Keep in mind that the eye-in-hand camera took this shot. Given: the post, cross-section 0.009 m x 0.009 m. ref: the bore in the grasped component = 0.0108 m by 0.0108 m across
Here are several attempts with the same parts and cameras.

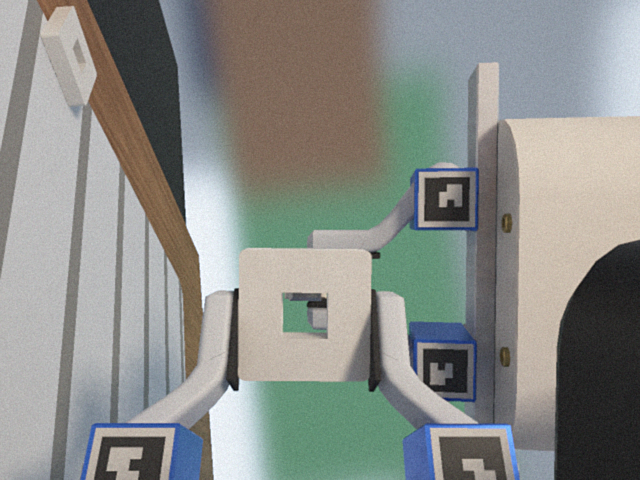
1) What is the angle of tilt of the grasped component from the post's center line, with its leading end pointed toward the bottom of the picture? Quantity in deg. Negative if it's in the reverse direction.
0

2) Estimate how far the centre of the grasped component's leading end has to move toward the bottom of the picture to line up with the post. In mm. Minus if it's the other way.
-5

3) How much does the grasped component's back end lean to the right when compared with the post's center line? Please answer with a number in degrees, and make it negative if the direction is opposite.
0

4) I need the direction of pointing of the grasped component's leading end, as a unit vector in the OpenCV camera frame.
[-0.03, -0.04, 1.00]

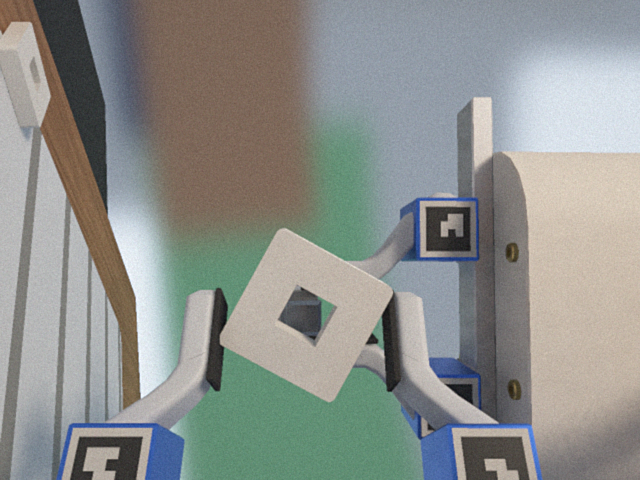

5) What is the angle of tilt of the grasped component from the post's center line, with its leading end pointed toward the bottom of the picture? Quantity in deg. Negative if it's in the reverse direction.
-5

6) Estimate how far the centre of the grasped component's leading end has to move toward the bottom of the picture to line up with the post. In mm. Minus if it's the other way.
+2

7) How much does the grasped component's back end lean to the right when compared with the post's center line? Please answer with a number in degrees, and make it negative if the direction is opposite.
-8

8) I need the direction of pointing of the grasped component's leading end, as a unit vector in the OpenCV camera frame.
[-0.03, -0.04, 1.00]

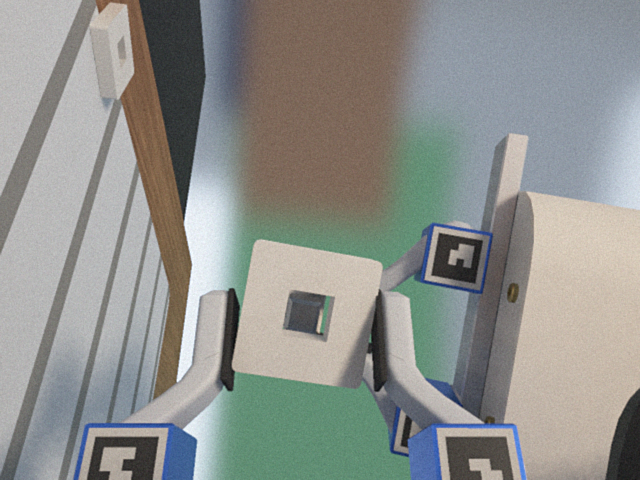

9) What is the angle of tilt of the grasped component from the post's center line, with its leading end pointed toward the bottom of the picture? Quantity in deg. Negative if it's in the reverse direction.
-3

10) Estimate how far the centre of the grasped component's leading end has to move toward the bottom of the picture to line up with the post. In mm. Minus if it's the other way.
+3

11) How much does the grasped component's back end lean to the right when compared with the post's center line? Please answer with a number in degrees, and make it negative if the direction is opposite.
+4

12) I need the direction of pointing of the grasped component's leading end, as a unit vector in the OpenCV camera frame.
[-0.12, -0.03, 0.99]

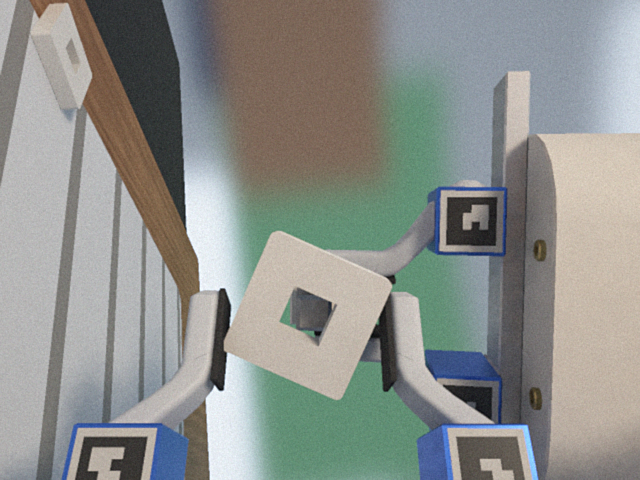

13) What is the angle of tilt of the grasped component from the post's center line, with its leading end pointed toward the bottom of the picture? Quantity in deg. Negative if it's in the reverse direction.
-1

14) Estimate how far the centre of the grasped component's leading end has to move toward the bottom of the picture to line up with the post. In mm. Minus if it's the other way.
+1

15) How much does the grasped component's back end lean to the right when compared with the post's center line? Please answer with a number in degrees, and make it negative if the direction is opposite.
-2

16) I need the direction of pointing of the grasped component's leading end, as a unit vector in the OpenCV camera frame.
[0.01, -0.05, 1.00]

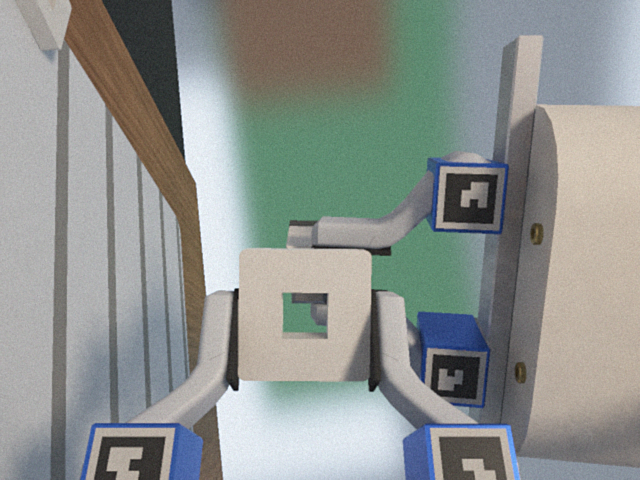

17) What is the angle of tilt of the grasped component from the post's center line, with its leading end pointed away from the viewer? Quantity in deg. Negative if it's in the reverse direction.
+11

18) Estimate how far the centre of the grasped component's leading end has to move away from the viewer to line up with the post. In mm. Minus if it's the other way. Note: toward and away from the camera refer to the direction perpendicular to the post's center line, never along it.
-5

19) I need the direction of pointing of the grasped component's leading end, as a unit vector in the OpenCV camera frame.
[-0.03, -0.04, 1.00]

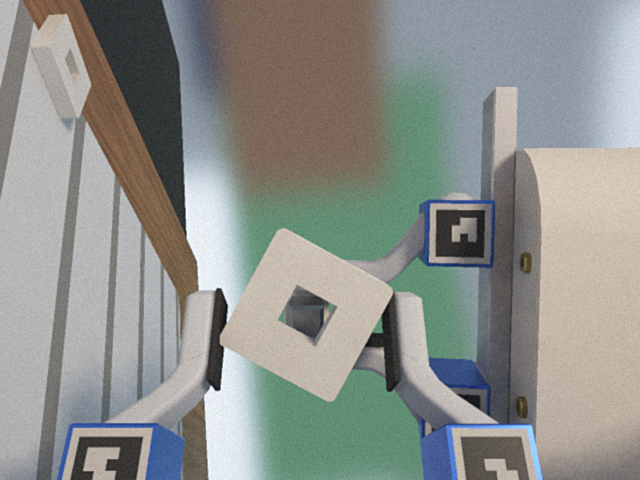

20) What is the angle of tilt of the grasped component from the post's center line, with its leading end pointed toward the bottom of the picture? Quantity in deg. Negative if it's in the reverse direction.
0

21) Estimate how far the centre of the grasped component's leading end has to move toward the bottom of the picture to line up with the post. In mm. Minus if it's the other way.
+4

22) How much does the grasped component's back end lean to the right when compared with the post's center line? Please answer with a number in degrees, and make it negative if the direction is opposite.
0

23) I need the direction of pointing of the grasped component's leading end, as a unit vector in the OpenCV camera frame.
[-0.03, -0.04, 1.00]

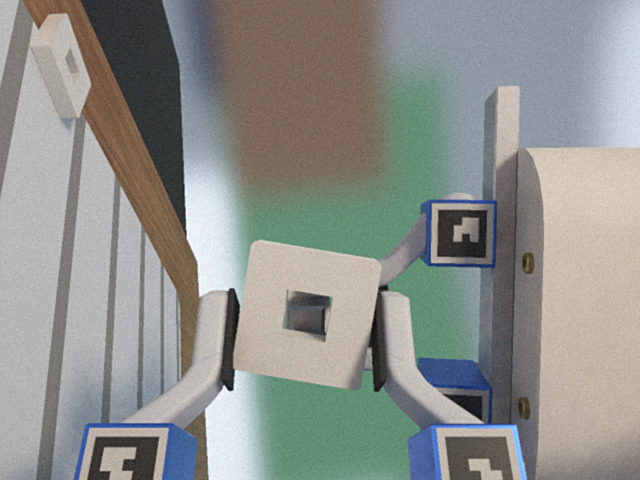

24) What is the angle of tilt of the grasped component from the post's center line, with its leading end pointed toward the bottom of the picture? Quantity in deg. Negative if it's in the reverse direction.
0

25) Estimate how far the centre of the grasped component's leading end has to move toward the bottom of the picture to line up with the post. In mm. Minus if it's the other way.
+4

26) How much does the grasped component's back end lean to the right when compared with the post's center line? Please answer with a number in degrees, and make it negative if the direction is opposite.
-2

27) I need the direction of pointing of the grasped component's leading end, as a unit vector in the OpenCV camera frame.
[0.01, -0.03, 1.00]

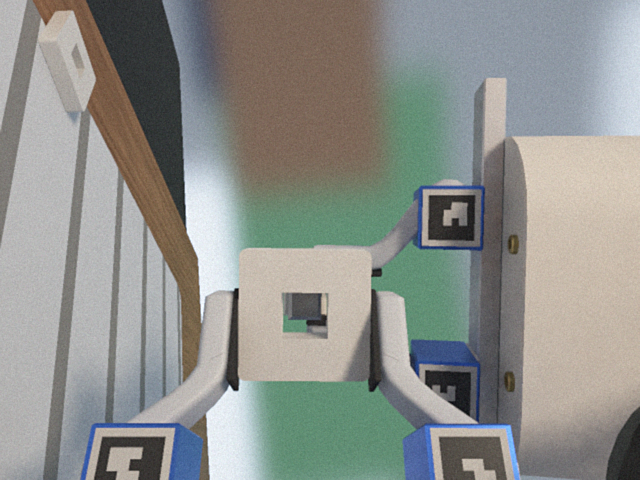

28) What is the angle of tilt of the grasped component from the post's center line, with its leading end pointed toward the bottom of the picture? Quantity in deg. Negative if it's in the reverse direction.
0

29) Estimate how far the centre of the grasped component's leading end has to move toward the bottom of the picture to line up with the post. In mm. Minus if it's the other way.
0

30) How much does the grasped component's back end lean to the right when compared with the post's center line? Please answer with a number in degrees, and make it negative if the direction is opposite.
0

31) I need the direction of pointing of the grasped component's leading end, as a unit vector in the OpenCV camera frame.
[-0.03, -0.04, 1.00]
